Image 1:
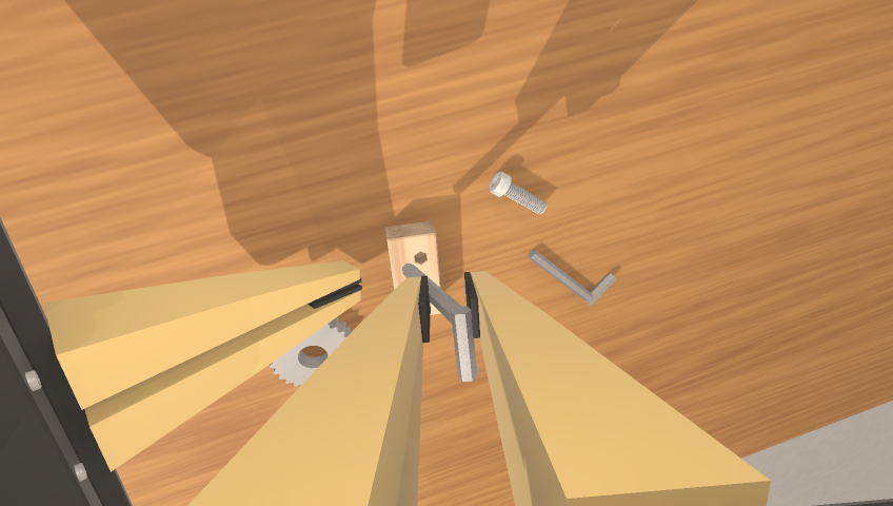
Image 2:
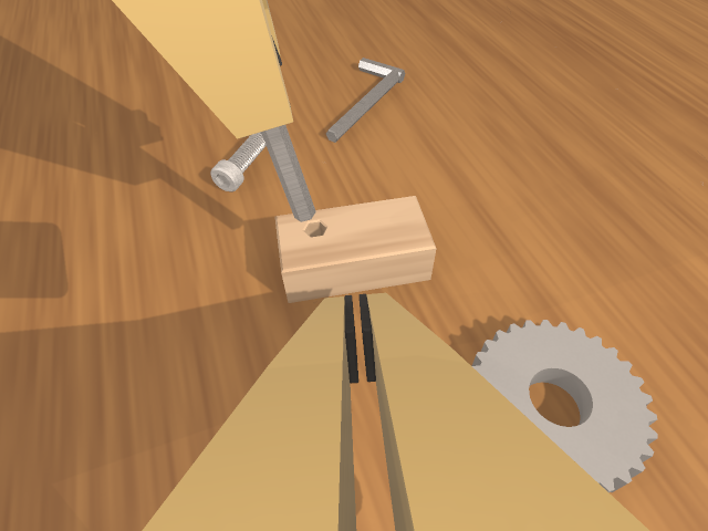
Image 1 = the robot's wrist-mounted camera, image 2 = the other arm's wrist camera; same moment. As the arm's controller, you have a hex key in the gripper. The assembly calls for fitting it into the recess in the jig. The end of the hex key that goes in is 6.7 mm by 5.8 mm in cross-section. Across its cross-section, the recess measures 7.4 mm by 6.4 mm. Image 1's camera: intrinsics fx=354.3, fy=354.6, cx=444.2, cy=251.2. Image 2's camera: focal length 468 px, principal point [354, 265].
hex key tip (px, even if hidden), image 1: [408, 269]
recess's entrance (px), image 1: [421, 258]
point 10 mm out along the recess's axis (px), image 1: [424, 267]
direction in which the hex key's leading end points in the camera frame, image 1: [-0.38, -0.22, 0.90]
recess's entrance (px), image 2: [315, 228]
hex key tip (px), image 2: [305, 216]
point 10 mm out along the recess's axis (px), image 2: [312, 206]
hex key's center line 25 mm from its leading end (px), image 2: [277, 141]
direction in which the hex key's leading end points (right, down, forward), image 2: [0.23, 0.72, 0.66]
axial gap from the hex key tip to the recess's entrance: 14.7 mm
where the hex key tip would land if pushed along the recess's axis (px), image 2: [310, 247]
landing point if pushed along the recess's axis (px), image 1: [404, 255]
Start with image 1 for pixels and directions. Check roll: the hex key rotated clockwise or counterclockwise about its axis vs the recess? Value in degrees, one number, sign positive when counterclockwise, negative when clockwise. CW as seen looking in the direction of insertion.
0.0
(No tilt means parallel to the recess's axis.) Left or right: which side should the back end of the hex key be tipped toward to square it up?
Left
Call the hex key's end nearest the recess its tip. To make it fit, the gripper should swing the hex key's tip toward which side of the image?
Right
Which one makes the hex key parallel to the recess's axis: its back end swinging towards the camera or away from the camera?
away
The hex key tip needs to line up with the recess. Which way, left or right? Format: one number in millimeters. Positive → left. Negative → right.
-7.7
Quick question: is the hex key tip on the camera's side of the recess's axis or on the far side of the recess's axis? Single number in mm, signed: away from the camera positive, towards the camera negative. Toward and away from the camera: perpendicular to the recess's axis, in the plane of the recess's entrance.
-4.0
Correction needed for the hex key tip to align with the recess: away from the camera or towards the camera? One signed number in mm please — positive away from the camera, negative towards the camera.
4.0
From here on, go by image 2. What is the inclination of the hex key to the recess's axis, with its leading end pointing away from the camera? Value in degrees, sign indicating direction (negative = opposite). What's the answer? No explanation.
-11.0
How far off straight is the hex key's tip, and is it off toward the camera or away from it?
11.0°, toward the camera
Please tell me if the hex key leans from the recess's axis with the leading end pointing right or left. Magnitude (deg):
right, 10.5°
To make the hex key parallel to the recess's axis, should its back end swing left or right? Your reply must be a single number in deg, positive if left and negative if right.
-10.5
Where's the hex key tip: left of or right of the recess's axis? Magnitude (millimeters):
left, 2.5 mm
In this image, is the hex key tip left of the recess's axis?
yes
